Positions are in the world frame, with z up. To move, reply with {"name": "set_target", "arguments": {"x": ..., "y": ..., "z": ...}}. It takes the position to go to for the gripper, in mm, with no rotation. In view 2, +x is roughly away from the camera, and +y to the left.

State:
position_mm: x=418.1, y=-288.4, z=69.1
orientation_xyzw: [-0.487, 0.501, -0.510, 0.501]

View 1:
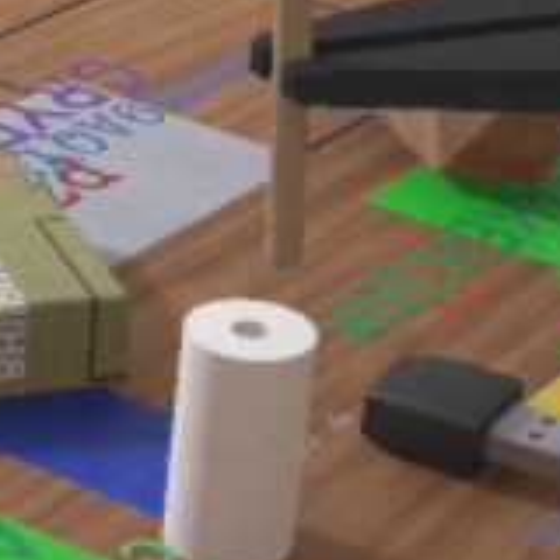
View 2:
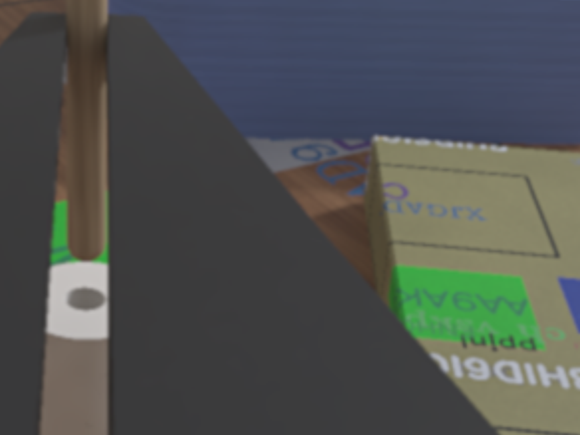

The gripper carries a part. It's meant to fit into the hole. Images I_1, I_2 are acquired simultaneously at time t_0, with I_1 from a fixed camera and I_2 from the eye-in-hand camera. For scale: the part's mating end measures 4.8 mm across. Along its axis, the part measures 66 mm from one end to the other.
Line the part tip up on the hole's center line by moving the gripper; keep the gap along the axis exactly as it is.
{"name": "set_target", "arguments": {"x": 422.2, "y": -288.5, "z": 69.1}}
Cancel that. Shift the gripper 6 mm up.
{"name": "set_target", "arguments": {"x": 418.1, "y": -288.4, "z": 75.1}}
